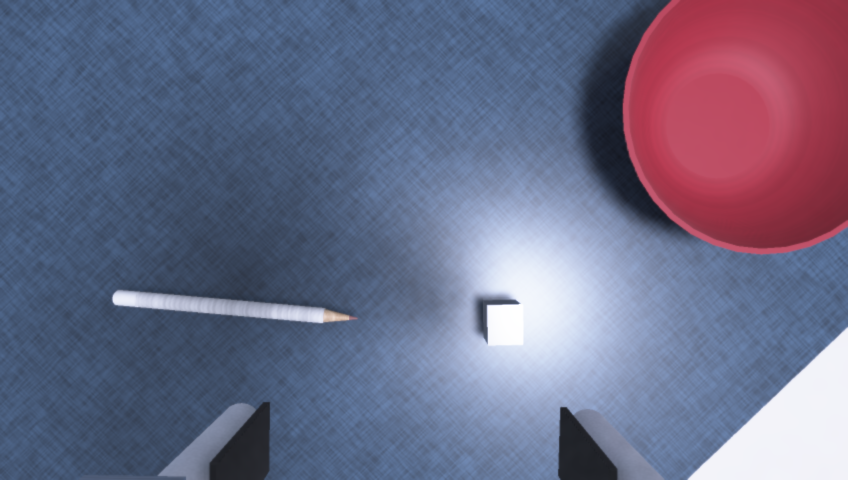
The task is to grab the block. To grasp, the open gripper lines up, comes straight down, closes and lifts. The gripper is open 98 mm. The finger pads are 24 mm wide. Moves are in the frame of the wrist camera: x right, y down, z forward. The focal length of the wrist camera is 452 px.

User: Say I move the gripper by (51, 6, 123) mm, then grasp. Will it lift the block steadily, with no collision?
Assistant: No
